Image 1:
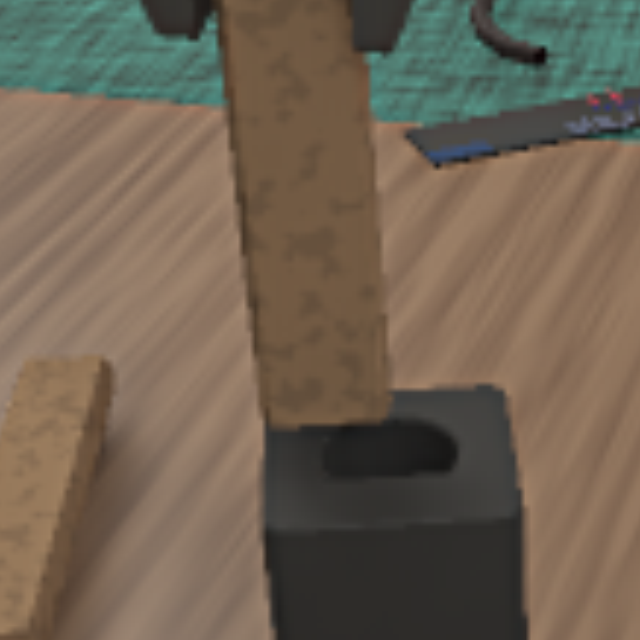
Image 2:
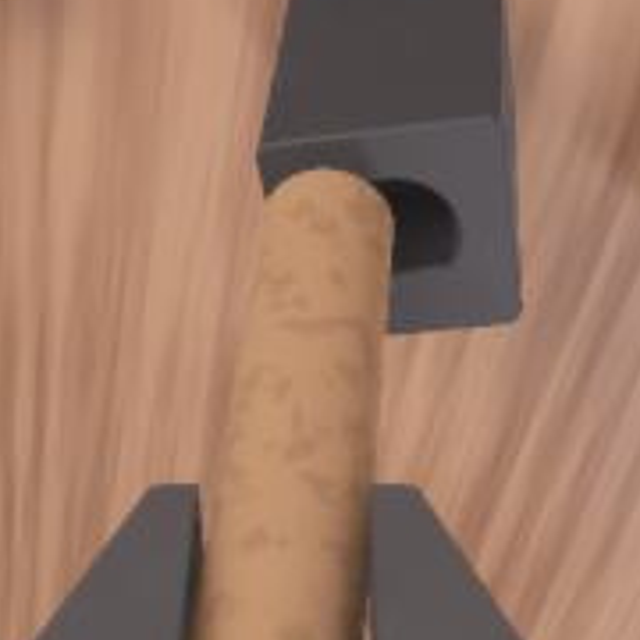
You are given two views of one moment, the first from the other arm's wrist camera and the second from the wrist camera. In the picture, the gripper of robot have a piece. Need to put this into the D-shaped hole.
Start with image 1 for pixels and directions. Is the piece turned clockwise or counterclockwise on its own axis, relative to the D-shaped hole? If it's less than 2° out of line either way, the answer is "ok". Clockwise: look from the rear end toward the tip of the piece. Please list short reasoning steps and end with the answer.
Across its tip, its midline runs from x=259, y=407 to x=391, y=399
Matched to the D-shaped hole, that would run from x=259, y=408 to x=391, y=398
So it's rolled about 0°
=> ok
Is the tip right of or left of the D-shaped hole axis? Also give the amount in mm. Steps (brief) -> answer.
Tip at x=325, y=403, D-shaped hole at x=388, y=453
Gap along the axis ≈ 4.3 mm
Pushed straight in, it lands at x=328, y=432
Its miss has a component of 58.5 px left
Scale that way ≈ 8.09 px/mm
Offset = 58.5 / 8.09 = 7.2 mm
=> 7.2 mm left
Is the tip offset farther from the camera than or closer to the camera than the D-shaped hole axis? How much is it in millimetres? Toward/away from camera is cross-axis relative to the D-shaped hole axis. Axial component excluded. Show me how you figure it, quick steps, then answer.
Image 1: tip at x=325, y=403, D-shaped hole at x=388, y=453
Image 2: tip at x=327, y=226, D-shaped hole at x=393, y=239
Let g be the gap along the axis, d the offset away from image 1's camera, and s the offset to the right in image 1
s ≈ -7.2 mm
In image 1 it looks 6.7 mm out along the axis: 0.85 g + 0.53 d + 0.01 s = 6.7
In image 2 it looks -1.1 mm out along the axis: 0.54 g - 0.82 d - 0.19 s = -1.1
Solving: g = 4.3 mm, d = 5.9 mm
=> 5.9 mm farther
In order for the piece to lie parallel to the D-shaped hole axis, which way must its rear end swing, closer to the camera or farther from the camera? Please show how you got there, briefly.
If it were straight, the piece would be seen about 59° from end-on
It's seen about 57° from end-on
Its rear end leans 59 - 57 = 2° closer to the camera, so its tip points farther from the camera
=> Farther
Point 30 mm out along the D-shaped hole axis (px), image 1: x=374, y=235
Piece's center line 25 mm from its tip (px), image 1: x=309, y=227
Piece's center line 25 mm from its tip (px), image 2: x=312, y=355
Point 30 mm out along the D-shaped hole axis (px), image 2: x=382, y=383
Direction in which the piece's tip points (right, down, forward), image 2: [0.07, -0.74, 0.66]
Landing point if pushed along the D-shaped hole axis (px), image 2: x=330, y=207
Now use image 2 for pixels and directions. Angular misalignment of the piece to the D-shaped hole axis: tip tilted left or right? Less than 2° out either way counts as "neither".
neither
